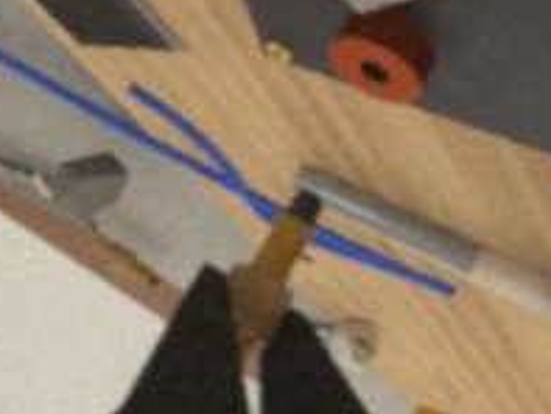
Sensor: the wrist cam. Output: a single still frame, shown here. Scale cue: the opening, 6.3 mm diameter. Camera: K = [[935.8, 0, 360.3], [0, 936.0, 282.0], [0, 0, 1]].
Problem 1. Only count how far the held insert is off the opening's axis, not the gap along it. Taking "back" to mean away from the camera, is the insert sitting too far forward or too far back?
too far back
